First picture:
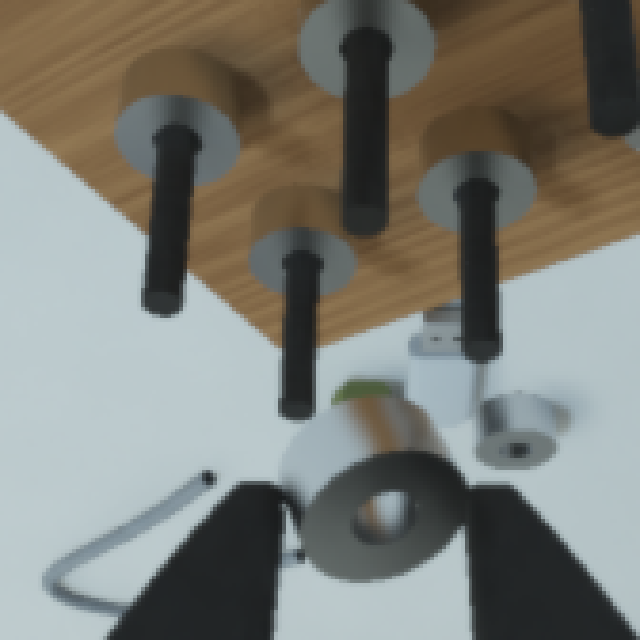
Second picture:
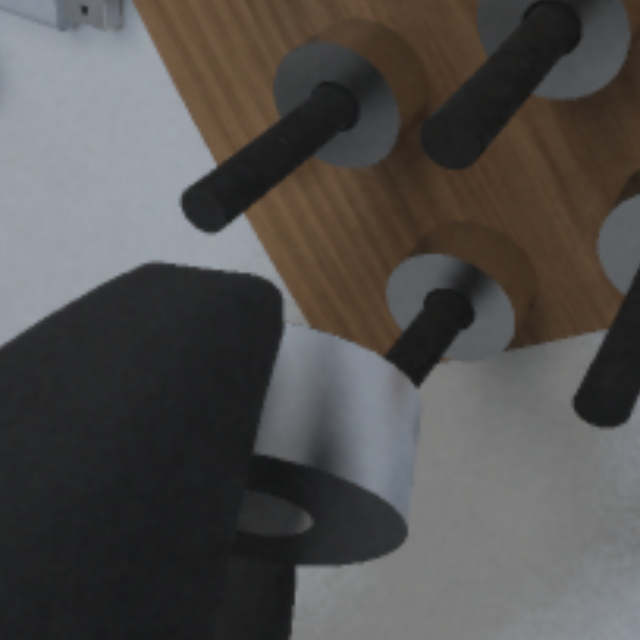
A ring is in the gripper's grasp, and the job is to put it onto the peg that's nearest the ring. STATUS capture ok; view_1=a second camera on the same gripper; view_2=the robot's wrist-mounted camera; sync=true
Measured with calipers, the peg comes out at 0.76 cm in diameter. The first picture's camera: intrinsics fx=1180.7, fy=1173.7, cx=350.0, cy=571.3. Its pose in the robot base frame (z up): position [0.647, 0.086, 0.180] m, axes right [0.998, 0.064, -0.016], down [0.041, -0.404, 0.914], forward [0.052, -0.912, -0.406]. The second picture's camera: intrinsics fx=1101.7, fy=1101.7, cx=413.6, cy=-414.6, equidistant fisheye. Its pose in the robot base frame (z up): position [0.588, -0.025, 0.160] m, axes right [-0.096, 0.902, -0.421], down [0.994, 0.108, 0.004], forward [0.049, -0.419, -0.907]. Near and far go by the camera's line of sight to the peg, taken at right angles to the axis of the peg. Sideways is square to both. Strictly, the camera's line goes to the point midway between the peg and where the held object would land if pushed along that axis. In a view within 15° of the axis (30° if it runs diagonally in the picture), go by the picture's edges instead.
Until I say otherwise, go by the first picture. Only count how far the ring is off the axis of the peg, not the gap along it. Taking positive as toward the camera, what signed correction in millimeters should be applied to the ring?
-5.0 mm
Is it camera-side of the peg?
Yes.
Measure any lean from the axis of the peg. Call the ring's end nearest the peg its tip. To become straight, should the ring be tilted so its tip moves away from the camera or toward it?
It should be tilted so its tip moves toward the camera.
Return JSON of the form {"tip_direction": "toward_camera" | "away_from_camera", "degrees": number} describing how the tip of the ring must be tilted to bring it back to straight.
{"tip_direction": "toward_camera", "degrees": 20}
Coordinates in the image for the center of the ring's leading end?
(359, 463)
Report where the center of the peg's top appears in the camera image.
(364, 221)
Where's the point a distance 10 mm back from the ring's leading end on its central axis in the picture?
(381, 509)
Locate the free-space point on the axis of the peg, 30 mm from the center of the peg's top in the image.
(362, 380)
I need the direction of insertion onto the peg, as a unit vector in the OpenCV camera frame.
[0.02, -0.91, 0.41]
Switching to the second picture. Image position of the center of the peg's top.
(449, 142)
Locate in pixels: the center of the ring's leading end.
(276, 389)
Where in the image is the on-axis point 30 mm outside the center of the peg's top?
(323, 274)
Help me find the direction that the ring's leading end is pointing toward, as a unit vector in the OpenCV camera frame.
[0.09, -0.32, 0.94]
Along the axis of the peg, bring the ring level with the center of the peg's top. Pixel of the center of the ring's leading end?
(490, 151)
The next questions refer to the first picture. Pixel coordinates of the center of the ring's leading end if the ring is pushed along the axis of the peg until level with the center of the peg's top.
(363, 199)
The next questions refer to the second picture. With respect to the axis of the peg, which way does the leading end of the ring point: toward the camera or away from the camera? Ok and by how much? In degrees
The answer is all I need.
toward, 6°
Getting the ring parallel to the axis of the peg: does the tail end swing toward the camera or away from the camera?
toward
